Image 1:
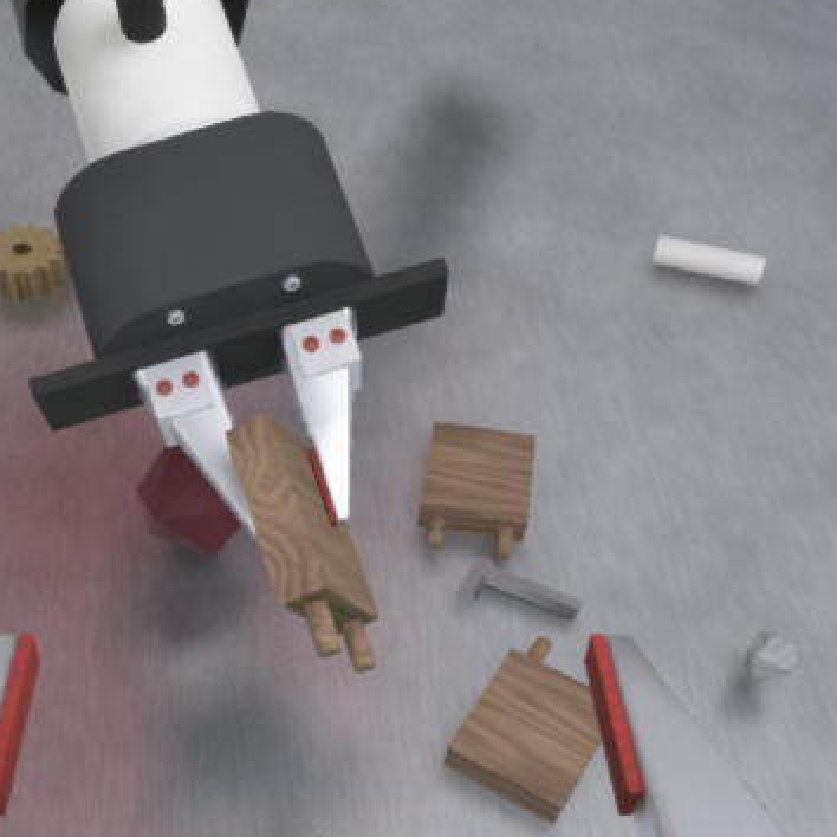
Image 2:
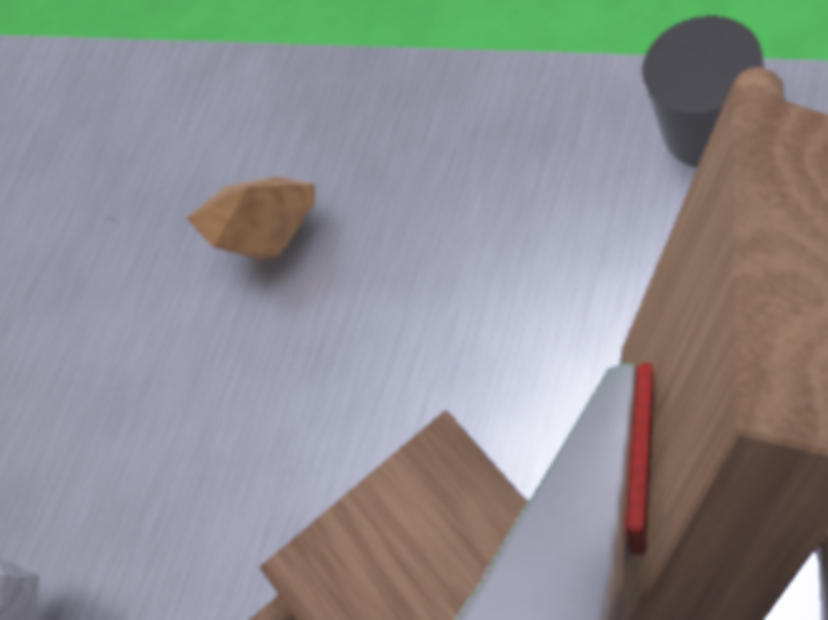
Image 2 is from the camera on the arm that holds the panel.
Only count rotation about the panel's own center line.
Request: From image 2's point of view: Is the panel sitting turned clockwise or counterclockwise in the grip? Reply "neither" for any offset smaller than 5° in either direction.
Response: clockwise
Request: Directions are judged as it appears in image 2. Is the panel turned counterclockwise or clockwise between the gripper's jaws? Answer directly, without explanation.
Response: clockwise
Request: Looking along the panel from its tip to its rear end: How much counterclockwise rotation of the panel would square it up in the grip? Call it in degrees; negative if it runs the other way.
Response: -20
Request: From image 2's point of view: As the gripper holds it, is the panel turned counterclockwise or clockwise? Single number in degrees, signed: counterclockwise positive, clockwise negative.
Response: -20
